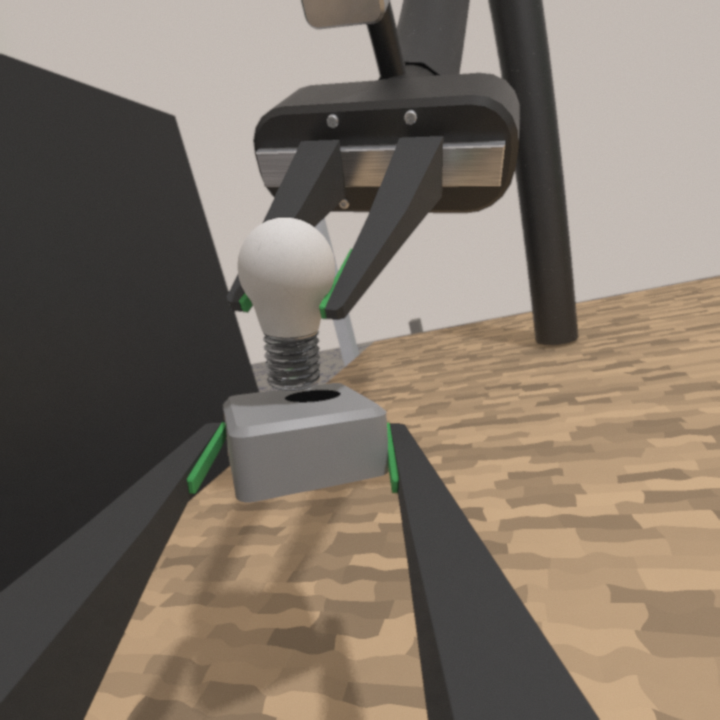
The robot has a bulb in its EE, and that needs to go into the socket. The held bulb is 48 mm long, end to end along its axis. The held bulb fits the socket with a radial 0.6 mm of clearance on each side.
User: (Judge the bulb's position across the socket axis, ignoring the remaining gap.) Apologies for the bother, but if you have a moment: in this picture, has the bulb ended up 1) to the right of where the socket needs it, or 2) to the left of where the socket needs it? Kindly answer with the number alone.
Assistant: 2

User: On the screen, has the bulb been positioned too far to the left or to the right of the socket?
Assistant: It has been positioned too far to the left.

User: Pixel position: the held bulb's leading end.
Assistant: [293, 380]

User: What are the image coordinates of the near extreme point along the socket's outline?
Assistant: [314, 402]

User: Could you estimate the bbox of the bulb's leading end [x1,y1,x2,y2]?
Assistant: [268, 370, 318, 390]

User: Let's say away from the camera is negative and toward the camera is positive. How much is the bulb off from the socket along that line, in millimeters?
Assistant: +3 mm

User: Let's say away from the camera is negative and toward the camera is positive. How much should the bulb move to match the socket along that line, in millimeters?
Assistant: -3 mm

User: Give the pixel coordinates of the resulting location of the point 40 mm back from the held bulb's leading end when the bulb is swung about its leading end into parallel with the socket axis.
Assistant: [282, 248]

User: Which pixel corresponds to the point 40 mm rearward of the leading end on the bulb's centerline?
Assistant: [285, 249]

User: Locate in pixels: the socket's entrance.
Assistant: [312, 395]

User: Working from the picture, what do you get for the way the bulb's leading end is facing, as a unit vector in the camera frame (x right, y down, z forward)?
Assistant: [0.00, 0.93, 0.37]

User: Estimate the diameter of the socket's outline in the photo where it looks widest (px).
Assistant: 57 px

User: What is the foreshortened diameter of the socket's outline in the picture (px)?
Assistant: 12 px

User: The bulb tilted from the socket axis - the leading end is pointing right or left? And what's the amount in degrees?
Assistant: Left, 1.5°

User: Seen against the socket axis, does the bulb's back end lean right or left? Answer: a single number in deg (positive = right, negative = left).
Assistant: 1.5

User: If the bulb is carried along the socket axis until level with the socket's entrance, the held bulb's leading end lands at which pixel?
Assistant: [295, 399]

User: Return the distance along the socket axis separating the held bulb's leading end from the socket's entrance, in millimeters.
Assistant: 6 mm

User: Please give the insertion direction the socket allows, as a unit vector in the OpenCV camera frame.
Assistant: [0.06, 0.99, 0.14]

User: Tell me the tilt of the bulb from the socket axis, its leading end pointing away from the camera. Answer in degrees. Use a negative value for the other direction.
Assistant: 13.7

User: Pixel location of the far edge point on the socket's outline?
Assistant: [311, 390]
